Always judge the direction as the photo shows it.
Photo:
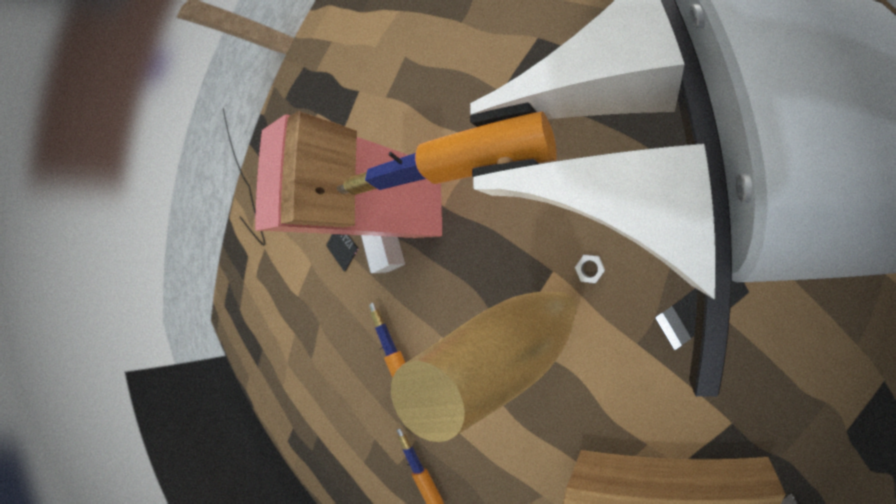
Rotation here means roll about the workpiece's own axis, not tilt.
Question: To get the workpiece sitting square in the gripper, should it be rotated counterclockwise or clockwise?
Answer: counterclockwise
